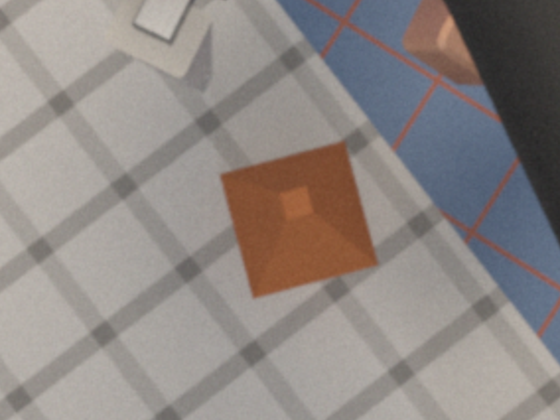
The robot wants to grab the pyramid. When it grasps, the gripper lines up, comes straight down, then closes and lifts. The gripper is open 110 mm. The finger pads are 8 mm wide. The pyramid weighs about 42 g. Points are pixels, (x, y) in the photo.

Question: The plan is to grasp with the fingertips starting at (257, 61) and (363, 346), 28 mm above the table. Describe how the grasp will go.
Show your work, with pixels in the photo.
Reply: Way in: clear.
The fingers overlap it by 19 mm from their tips.
Width at the pads: 25 mm
Once gripped, the pads press on it about 25° from head-on.
Weight: about 42 g
Center of mass: (298, 214), 5 mm horizontally from the middle of where it's gripped
The pads can hold that.
Answer: It's held firmly, and lifts cleanly.
